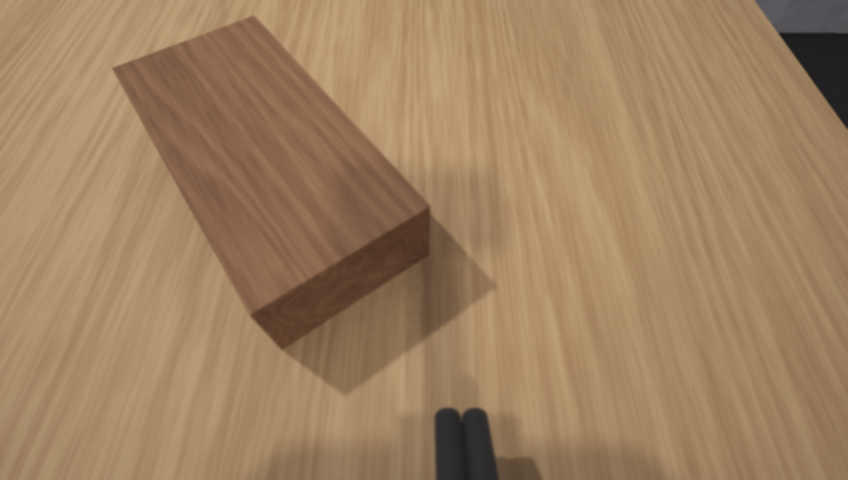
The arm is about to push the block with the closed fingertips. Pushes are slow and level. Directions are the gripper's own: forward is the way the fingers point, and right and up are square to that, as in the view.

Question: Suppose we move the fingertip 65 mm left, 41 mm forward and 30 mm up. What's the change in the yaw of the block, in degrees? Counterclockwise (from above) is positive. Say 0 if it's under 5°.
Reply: -12

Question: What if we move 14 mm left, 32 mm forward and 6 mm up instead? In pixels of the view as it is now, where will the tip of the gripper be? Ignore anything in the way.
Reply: (411, 334)

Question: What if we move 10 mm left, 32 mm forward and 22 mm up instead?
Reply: (424, 292)

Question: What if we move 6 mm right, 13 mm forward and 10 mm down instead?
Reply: (475, 415)
